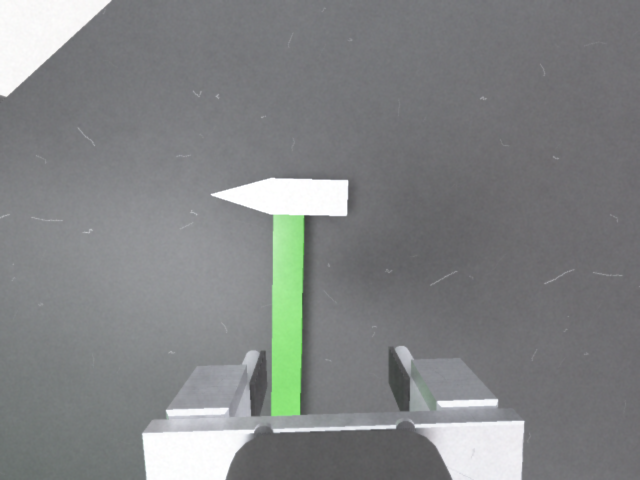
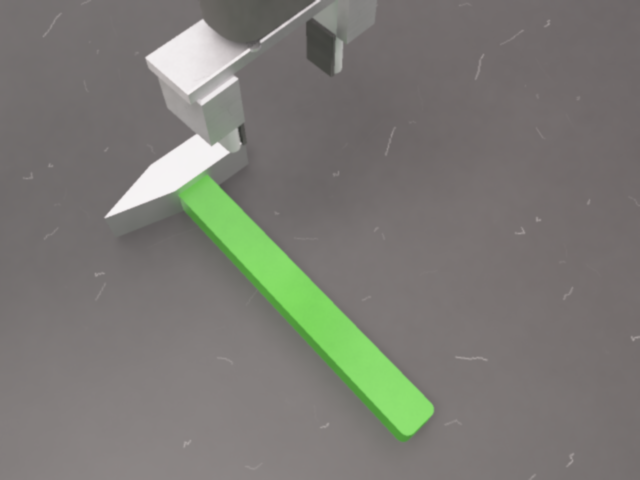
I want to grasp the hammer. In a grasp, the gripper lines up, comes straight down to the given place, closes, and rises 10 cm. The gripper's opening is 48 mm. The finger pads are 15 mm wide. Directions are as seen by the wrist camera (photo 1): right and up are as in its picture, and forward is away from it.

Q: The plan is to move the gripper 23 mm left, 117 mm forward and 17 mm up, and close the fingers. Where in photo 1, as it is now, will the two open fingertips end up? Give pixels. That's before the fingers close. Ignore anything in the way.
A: [260, 284] and [325, 283]

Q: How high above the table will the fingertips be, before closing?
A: 4 mm

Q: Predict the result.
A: It's held firmly, and lifts cleanly.

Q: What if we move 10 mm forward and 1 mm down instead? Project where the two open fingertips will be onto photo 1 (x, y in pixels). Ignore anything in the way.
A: [270, 360] and [383, 357]

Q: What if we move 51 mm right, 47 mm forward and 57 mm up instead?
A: [375, 227] and [464, 225]

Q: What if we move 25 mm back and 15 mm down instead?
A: [254, 445] and [404, 440]

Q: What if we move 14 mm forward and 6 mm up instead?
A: [272, 342] and [382, 339]

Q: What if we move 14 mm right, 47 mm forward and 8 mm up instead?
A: [306, 318] and [395, 316]

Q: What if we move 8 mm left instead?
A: [246, 368] and [367, 364]

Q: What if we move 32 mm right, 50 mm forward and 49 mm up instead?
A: [339, 243] and [427, 241]

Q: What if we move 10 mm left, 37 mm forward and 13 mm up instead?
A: [258, 314] and [353, 312]
